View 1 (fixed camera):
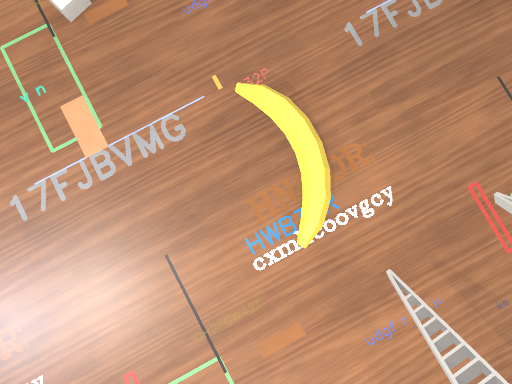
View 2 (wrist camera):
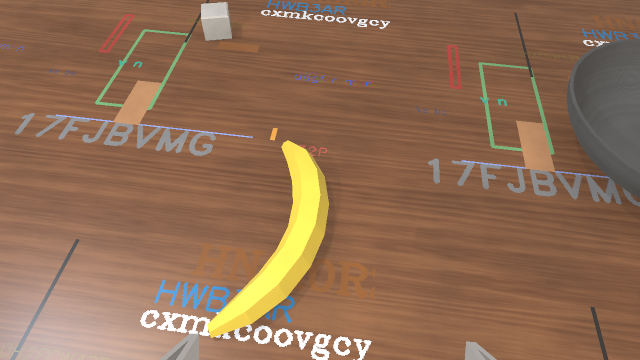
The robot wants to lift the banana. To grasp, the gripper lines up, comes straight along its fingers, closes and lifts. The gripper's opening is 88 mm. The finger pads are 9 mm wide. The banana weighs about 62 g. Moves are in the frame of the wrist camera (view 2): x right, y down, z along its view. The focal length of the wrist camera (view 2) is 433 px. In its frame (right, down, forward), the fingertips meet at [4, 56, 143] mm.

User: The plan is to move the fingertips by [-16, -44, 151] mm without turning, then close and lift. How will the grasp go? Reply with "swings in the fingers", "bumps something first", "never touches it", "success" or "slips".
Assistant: never touches it
